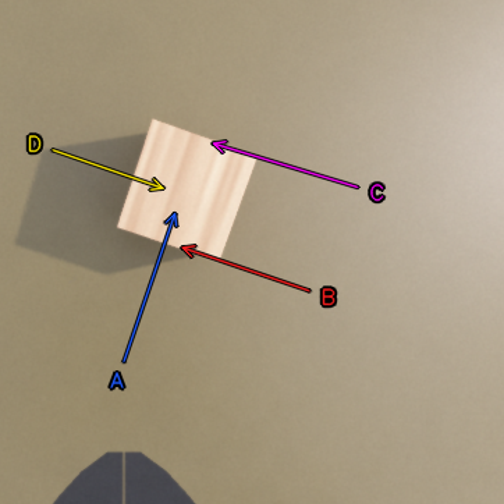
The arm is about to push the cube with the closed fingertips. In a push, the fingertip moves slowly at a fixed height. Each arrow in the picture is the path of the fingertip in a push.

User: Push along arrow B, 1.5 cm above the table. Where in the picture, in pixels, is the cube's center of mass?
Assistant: [181, 193]

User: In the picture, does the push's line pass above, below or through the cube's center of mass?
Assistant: Below it

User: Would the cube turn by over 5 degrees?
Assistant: Yes
